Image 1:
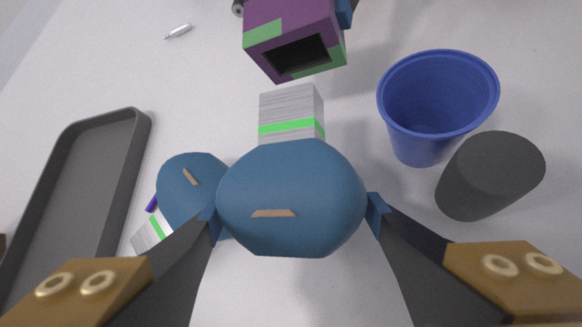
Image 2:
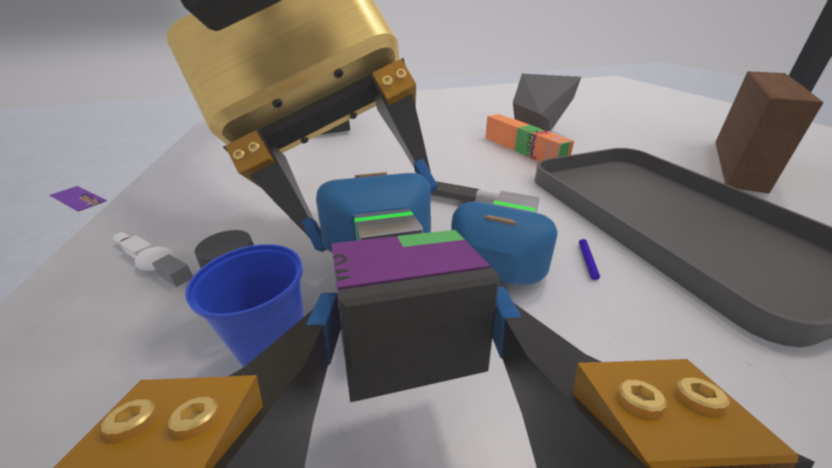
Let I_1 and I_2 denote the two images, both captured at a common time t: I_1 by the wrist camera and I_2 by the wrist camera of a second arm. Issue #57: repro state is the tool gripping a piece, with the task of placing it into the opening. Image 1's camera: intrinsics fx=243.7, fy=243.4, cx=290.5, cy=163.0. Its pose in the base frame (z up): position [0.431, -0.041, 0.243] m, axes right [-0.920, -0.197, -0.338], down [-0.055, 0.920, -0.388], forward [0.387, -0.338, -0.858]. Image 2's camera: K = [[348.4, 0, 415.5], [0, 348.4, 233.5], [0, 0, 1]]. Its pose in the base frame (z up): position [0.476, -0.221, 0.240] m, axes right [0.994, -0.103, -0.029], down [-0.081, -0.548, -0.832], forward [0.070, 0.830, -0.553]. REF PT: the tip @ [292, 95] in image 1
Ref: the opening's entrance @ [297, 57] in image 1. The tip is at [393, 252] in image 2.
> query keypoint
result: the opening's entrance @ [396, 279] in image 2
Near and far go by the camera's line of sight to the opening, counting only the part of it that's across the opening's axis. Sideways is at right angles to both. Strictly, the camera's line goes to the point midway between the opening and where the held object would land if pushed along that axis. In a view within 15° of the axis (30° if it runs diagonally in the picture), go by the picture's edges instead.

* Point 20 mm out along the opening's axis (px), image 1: [299, 94]
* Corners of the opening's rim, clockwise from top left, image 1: [263, 53], [318, 34], [330, 61], [281, 75]
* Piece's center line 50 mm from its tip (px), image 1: [293, 204]
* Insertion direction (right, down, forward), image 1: [-0.03, -0.96, 0.26]
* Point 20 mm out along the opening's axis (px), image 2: [385, 253]
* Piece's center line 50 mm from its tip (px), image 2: [375, 211]
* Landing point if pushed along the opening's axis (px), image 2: [405, 277]
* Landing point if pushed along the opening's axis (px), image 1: [291, 59]

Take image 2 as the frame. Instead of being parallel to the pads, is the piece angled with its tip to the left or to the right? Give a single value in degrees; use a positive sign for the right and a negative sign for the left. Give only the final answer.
-2

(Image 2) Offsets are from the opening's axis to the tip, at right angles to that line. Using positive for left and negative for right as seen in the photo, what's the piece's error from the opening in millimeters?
-3.2 mm

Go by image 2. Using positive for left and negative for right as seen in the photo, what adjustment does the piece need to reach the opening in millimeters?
+3.2 mm

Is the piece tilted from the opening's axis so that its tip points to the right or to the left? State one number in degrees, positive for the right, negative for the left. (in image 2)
-1

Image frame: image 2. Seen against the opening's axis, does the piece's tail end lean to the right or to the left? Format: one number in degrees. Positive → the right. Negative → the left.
1

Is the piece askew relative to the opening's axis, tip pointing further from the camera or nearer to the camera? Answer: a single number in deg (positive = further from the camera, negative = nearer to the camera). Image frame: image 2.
-1

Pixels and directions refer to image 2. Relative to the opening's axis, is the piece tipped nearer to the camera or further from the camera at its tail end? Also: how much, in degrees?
Further, 1 deg

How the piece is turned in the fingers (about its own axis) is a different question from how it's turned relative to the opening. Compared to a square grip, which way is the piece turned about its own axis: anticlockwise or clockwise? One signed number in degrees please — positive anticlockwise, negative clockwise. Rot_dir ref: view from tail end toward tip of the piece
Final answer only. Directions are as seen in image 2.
22

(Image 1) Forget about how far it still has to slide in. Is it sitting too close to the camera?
No

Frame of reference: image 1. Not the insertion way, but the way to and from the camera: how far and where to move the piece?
0.9 mm closer to the camera
